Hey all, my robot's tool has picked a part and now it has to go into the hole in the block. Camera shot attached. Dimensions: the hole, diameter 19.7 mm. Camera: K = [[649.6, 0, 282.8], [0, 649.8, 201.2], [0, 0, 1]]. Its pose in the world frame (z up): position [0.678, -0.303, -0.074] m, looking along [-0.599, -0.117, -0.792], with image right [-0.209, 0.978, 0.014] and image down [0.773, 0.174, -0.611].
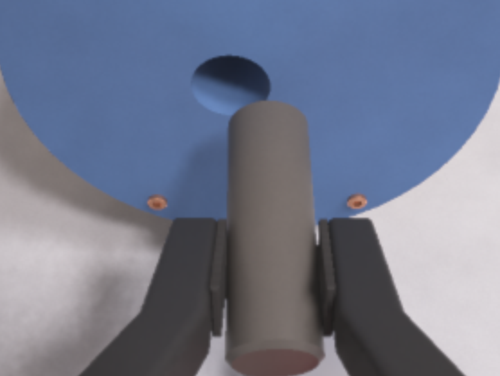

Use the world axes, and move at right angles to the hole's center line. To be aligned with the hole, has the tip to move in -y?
yes
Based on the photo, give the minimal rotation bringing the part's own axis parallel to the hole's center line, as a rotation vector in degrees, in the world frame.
[1, -4, -1]
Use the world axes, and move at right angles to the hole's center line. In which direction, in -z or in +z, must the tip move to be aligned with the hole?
-z
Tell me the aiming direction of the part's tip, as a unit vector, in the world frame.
[-0.97, -0.25, 0.08]
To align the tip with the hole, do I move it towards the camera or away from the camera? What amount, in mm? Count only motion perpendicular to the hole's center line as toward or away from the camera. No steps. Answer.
3.9 mm away
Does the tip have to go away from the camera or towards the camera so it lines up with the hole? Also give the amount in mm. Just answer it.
3.9 mm away
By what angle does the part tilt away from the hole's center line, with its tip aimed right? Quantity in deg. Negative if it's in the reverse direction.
-1
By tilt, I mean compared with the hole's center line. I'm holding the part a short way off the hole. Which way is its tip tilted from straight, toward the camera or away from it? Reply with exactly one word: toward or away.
toward
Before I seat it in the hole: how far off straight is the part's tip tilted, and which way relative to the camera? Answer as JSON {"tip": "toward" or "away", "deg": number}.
{"tip": "toward", "deg": 4}
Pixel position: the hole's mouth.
(230, 86)
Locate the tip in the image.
(268, 123)
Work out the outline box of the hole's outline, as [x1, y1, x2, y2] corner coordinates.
[190, 55, 270, 114]
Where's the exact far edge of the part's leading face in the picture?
(266, 145)
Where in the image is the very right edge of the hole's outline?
(270, 87)
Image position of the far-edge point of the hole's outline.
(231, 115)
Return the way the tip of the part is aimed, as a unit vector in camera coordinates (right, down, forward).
[-0.04, -0.84, 0.55]
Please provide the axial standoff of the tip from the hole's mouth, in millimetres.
16.3
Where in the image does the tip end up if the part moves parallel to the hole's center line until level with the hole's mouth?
(267, 75)
